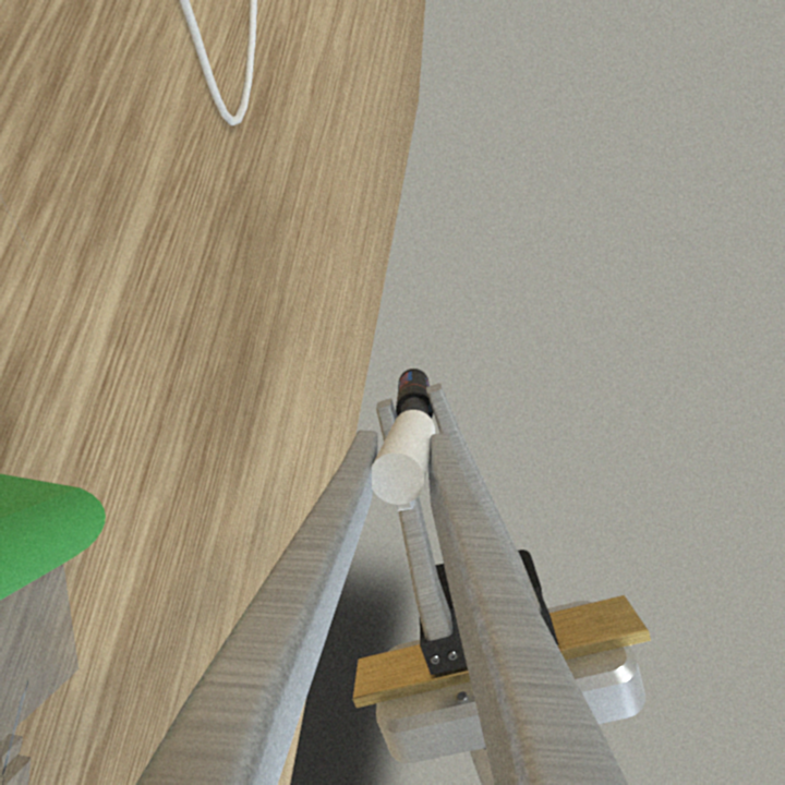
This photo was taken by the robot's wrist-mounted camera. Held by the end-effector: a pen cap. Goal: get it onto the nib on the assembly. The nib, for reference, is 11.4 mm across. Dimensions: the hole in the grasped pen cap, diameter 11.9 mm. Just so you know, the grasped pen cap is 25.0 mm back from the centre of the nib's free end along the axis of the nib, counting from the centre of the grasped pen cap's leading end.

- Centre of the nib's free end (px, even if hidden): (415, 422)
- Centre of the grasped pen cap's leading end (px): (413, 429)
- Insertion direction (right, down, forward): [0.05, -0.23, 0.97]
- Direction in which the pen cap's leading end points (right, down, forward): [0.16, -0.25, 0.96]
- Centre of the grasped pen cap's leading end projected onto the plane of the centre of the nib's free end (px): (413, 410)
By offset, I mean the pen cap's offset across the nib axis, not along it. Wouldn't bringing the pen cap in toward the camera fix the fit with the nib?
No
